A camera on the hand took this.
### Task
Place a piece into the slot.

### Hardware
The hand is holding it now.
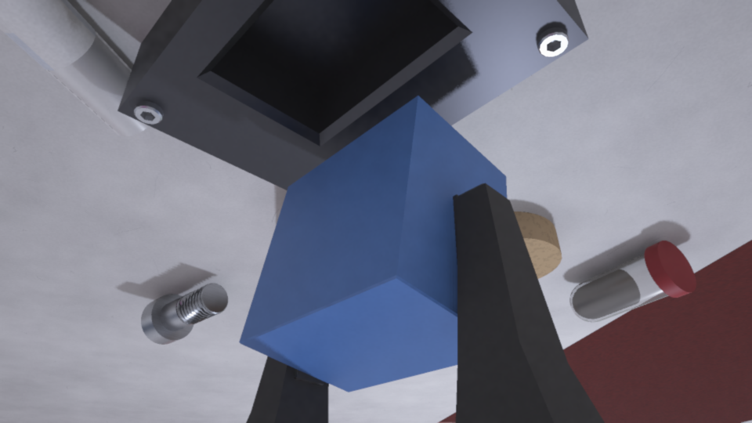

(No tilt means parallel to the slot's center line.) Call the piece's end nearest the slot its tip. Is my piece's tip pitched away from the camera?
Yes.

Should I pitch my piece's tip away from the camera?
No.

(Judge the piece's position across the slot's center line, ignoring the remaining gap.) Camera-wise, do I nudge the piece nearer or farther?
nearer

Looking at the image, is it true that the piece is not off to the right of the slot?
No

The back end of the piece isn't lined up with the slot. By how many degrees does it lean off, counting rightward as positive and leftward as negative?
-8°

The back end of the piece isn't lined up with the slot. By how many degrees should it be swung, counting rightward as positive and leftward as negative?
+8°

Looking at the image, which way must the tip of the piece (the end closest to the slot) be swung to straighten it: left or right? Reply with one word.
left
